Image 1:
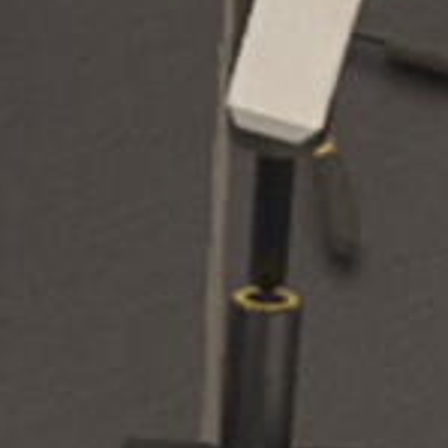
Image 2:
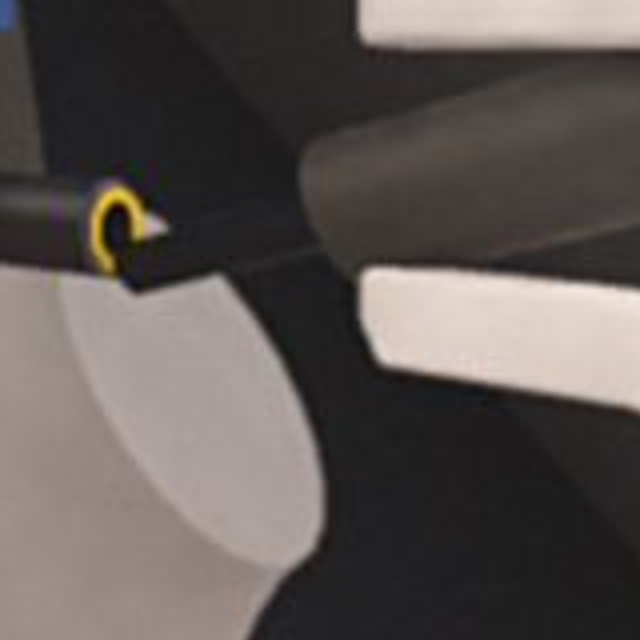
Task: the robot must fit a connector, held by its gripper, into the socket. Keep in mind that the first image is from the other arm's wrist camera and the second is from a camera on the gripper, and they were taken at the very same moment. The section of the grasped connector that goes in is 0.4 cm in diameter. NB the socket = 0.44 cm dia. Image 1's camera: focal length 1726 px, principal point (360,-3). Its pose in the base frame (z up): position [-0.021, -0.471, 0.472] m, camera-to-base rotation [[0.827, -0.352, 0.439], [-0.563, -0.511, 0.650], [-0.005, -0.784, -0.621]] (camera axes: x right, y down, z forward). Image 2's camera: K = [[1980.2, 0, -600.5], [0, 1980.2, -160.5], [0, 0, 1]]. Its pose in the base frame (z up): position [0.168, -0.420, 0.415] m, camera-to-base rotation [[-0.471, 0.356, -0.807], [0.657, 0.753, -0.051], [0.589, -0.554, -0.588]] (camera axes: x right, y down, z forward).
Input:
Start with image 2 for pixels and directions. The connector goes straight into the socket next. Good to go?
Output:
No. Tilt the connector's rear end 18° toward the bottom of the picture, pivoting on its tip. Move the connector 2.9 mm toward the top of the picture. Then push it straight in.

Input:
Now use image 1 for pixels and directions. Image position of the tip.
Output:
(266,283)

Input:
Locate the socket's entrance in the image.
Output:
(266,298)

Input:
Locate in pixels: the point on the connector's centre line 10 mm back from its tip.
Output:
(273,200)

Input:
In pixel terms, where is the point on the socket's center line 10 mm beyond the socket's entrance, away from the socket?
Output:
(273,200)

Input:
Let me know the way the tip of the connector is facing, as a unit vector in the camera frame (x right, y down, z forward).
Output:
[-0.08, 0.89, 0.44]

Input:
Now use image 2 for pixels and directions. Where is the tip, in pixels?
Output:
(124,270)

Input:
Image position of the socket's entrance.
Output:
(116,229)

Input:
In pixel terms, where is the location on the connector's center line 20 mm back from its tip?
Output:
(375,203)

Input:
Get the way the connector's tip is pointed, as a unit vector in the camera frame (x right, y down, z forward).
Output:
[-0.57, 0.38, 0.73]

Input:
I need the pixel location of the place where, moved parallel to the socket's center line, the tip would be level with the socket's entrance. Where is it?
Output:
(117,269)

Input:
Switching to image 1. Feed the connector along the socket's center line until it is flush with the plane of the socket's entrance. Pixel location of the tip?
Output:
(266,289)

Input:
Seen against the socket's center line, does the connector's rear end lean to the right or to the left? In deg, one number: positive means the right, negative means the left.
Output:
0
